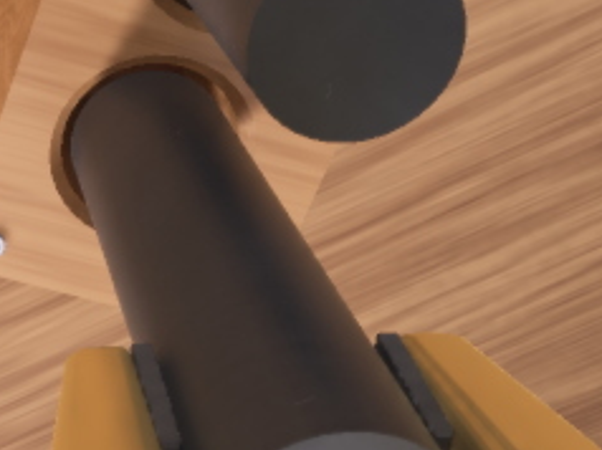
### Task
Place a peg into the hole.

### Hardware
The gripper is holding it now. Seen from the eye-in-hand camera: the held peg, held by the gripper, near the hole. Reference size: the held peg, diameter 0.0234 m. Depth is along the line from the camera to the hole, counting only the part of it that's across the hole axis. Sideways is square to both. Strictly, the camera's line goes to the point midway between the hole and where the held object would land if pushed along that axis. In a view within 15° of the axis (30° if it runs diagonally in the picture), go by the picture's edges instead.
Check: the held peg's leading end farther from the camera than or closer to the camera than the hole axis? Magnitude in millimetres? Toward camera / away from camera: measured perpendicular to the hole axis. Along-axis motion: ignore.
2 mm closer

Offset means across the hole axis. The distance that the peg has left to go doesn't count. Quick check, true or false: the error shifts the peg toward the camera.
True
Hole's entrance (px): (152, 151)
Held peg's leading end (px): (148, 142)
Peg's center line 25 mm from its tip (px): (184, 219)

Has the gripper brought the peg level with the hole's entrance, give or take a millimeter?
Yes
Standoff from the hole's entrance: 0 mm
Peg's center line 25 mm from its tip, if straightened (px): (184, 219)
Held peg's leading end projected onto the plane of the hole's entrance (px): (147, 142)
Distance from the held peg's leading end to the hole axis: 2 mm
